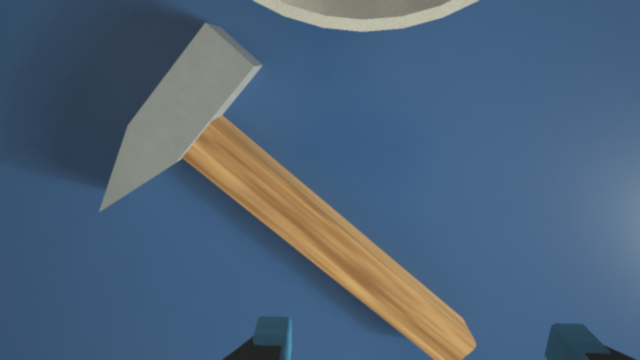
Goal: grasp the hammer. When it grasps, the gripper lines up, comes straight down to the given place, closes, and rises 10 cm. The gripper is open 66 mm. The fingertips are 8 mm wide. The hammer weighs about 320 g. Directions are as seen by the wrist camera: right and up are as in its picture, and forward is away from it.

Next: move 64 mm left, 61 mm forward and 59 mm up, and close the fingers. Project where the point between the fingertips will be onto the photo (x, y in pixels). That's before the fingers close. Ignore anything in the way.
[227, 135]

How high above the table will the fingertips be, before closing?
16 mm

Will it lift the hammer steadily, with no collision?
No.

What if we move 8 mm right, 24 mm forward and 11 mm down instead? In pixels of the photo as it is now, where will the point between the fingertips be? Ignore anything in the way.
[426, 341]

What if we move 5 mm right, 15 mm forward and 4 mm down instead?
[424, 329]

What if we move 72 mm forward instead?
[378, 271]

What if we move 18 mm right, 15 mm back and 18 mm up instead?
[517, 283]

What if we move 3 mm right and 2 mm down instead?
[430, 345]

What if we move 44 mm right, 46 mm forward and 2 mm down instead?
[506, 294]

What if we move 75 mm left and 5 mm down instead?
[129, 357]
